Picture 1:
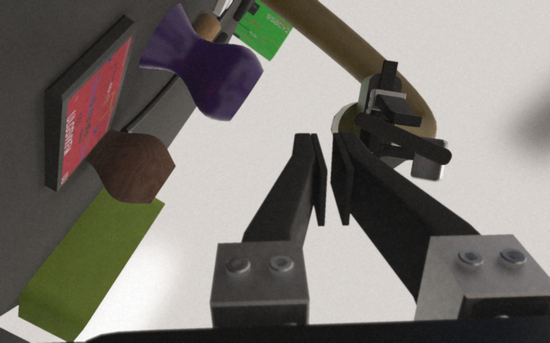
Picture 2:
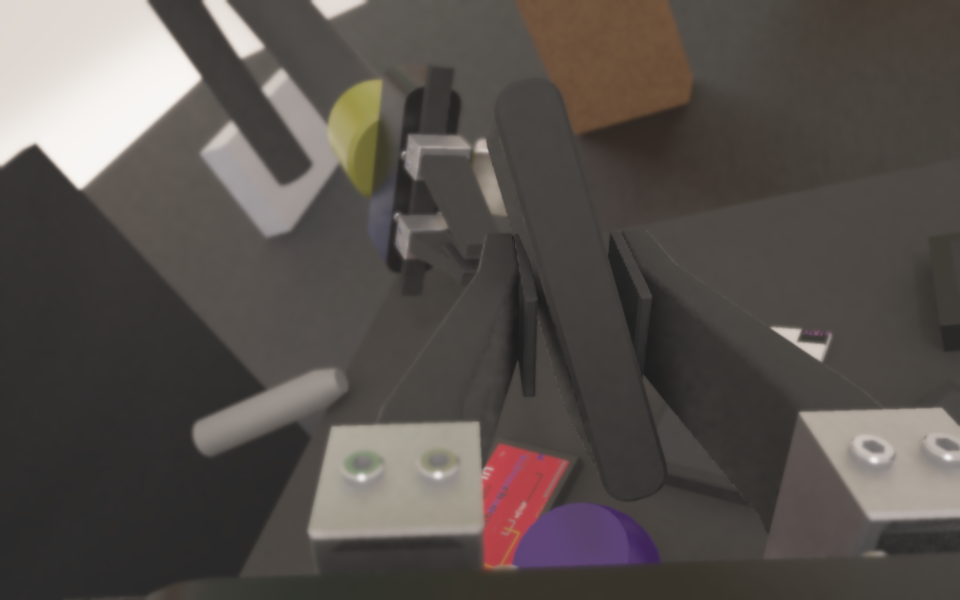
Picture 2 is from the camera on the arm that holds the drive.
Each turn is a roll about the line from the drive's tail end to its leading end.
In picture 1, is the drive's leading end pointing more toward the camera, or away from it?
Toward

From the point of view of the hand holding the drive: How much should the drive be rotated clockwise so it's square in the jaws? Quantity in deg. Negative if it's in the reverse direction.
+16

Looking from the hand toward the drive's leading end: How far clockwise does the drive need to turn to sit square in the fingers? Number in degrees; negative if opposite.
+16

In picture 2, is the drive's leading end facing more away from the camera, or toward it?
Away

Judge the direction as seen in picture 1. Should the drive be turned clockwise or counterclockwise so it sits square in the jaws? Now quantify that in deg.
16° counterclockwise
